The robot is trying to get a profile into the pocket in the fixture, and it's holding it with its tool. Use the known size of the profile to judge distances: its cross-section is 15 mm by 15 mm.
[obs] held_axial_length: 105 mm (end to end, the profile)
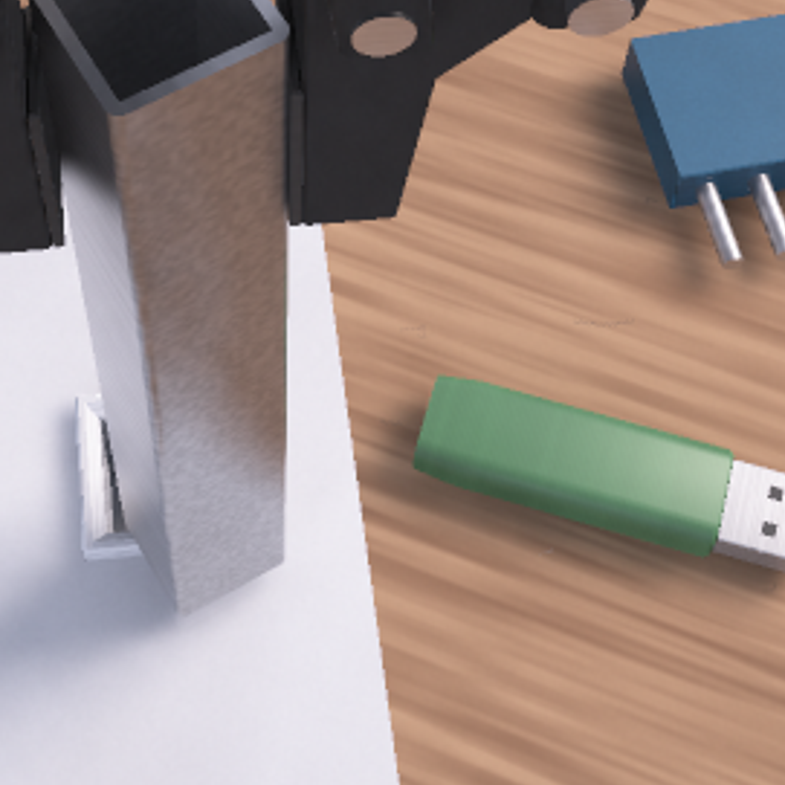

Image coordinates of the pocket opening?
(163, 464)
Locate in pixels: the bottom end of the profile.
(204, 537)
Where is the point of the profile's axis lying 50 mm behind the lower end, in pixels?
(187, 349)
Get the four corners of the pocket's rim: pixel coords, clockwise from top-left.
(97, 413), (220, 402), (231, 516), (105, 528)
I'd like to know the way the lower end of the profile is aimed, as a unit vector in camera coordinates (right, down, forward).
[0.04, 0.52, 0.85]
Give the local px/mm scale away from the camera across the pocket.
7.4
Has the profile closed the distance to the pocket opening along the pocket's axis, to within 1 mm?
yes
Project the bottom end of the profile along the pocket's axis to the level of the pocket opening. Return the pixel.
(204, 538)
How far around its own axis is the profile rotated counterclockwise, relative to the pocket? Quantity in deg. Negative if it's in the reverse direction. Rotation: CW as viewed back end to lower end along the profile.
24
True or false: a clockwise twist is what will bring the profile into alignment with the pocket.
True
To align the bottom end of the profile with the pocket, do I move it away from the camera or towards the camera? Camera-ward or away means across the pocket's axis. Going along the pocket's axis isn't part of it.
away
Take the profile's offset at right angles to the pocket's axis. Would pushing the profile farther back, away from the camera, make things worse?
No
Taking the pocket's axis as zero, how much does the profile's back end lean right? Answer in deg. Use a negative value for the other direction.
0
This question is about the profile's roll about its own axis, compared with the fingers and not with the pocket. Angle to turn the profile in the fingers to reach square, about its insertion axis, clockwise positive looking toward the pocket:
+24°
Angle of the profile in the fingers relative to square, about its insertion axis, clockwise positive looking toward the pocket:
-24°
